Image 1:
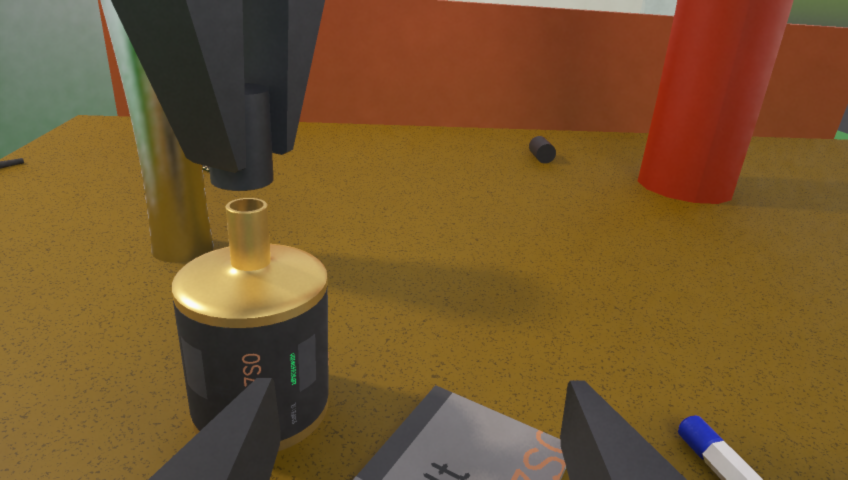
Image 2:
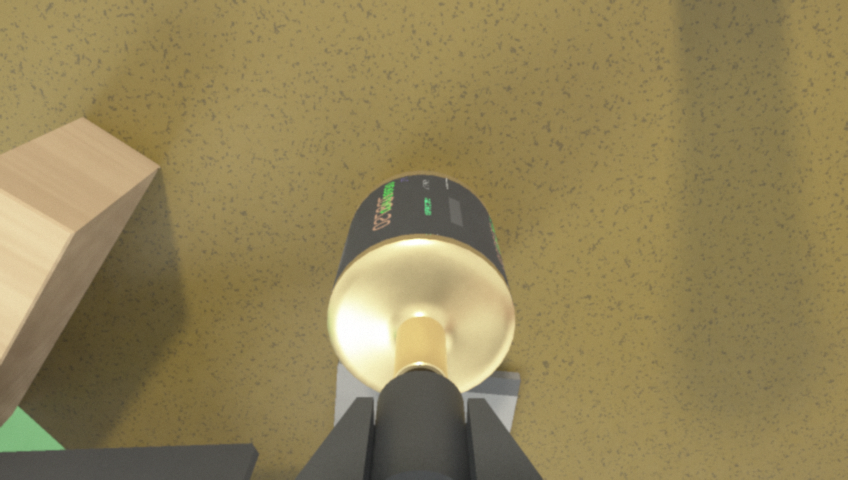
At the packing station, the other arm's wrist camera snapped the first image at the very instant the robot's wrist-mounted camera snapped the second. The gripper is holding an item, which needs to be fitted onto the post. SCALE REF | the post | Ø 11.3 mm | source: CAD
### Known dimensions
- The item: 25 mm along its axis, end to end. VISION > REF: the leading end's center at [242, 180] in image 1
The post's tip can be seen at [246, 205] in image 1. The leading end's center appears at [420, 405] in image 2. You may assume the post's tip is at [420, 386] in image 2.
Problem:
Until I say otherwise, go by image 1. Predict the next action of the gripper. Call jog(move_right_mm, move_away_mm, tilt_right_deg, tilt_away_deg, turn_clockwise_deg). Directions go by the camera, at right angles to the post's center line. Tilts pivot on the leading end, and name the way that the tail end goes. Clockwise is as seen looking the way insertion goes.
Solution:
jog(0.6, -0.6, 0, 0, 0)
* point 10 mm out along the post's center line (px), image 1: [244, 171]
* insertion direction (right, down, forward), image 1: [-0.07, 0.90, 0.43]
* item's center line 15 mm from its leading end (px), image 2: [420, 463]
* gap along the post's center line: 7.1 mm
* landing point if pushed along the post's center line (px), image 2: [420, 383]
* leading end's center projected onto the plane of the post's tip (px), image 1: [244, 204]
